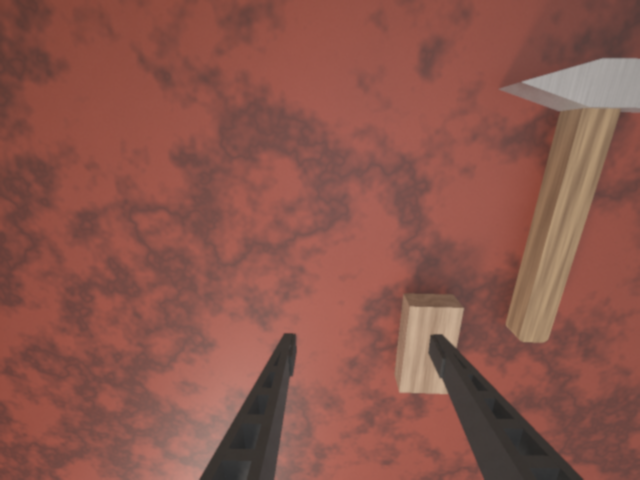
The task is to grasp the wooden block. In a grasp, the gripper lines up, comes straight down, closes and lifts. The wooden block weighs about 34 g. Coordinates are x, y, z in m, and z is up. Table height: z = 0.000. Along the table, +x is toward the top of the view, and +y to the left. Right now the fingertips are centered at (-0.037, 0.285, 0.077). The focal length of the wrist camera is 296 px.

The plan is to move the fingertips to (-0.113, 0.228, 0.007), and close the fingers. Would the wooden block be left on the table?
No
